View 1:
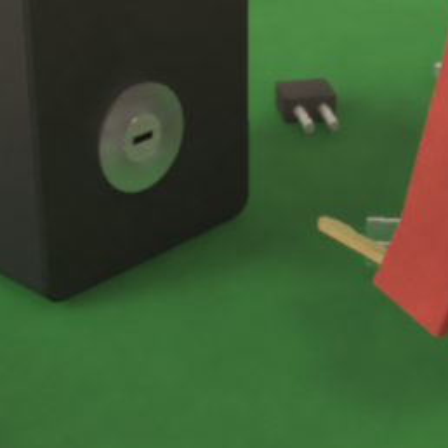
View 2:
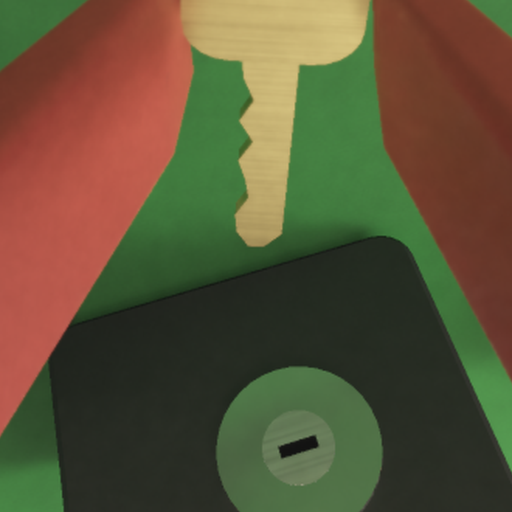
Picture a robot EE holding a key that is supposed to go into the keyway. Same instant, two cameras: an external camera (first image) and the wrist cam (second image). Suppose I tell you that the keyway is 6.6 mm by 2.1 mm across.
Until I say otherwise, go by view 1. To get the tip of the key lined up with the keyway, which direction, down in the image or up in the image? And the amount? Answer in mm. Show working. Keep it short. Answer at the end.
Tip at (321, 220), keyway at (142, 137)
Gap along the axis ≈ 57.4 mm
Pushed straight in, it lands at (143, 149)
Its miss has a component of 10.3 px down in the image
Scale that way ≈ 4.06 px/mm
Offset = 10.3 / 4.06 = 2.5 mm
Final answer: Up, 2.5 mm
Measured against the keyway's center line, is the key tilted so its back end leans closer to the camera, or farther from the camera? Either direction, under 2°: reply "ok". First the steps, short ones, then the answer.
Tip at (321, 220)
10 mm back along its center line: (352, 237)
If it were straight, that would be at (357, 234)
The difference has a component of 3.3 px closer to the camera
At about 2.55 px/mm, that's 3.3 / 2.55 = 1.3 mm
Its back end leans asin(1.3 / 10) = 7° that way, so its tip points farther from the camera
Final answer: Closer
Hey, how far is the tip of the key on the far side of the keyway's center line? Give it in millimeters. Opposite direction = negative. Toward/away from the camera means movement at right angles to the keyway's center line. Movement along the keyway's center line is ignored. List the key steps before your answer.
View 1: tip at (321, 220), keyway at (142, 137)
View 2: tip at (255, 240), keyway at (298, 446)
Let g be the gap along the axis, d the offset away from view 1's camera, and s the offset downward in view 1
s ≈ 2.5 mm
In view 1 it looks 43.3 mm out along the axis: 0.73 g + 0.68 d = 43.3
In view 2 it looks -0.4 mm across the axis (right is positive): -0.89 d + 0.46 s = -0.4
Solving: g = 57.7 mm, d = 1.7 mm
Final answer: 1.7
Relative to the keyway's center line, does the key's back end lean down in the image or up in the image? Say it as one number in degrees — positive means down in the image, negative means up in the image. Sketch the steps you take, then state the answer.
Tip at (321, 220)
10 mm back along its center line: (352, 237)
If it were straight, that would be at (357, 234)
The difference has a component of 4.3 px down in the image
At about 4.65 px/mm, that's 4.3 / 4.65 = 0.9 mm
Its back end leans asin(0.9 / 10) = 5° that way, so its tip points up in the image
Final answer: 5
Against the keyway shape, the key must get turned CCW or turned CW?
CCW
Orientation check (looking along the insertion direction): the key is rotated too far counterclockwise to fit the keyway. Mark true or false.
False
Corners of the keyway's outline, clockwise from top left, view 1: (132, 137), (152, 129), (152, 137), (132, 145)
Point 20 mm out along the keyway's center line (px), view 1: (200, 160)
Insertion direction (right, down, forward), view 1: [-0.73, -0.26, 0.63]
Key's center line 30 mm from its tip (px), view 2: (268, 75)
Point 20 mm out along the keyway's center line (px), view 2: (288, 393)
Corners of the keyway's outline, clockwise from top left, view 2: (277, 446), (315, 434), (319, 447), (281, 459)
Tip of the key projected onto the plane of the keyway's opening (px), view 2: (292, 429)
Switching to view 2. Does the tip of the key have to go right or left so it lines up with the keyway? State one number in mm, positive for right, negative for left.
0.4
